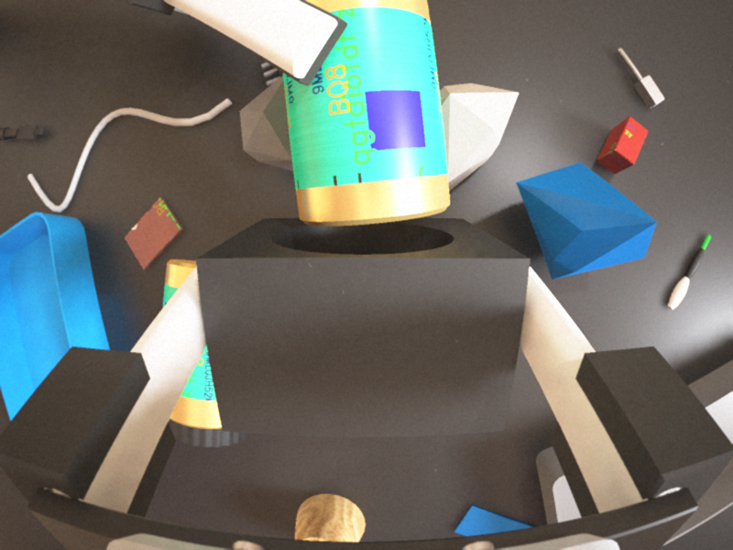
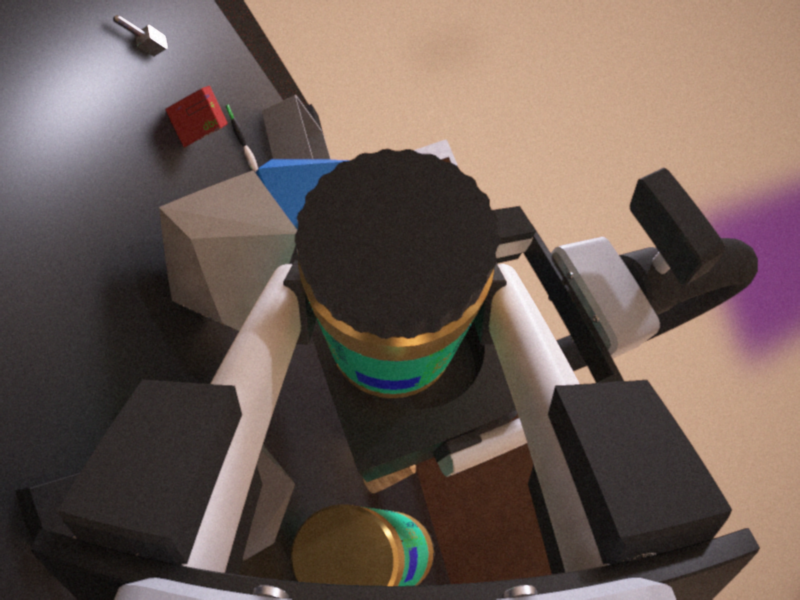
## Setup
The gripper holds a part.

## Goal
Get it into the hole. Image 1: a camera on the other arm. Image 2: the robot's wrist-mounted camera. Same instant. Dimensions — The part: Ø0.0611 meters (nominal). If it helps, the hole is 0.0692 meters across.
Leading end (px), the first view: [375, 214]
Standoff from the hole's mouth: 0.006 m

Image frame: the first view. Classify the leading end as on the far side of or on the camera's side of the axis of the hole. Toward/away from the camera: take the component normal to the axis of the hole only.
Far side

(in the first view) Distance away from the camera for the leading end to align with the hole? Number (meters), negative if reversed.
-0.012
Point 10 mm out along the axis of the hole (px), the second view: [419, 335]
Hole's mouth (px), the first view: [362, 234]
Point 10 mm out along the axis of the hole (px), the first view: [362, 208]
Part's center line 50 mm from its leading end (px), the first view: [362, 93]
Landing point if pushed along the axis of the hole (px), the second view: [392, 343]
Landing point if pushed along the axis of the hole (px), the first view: [374, 229]
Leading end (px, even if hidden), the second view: [392, 338]

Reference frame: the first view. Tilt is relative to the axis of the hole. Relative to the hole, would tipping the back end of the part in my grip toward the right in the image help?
Yes

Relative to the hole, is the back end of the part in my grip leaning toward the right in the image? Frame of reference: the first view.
No

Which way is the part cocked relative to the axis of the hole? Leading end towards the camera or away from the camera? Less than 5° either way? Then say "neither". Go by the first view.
neither

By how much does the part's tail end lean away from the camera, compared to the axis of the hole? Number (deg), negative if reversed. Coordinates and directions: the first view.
1
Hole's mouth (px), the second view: [418, 343]
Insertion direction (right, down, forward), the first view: [0.00, 0.96, 0.27]
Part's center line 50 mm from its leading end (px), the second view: [394, 301]

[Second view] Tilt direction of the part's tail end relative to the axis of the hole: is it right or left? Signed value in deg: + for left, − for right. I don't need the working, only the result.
-2
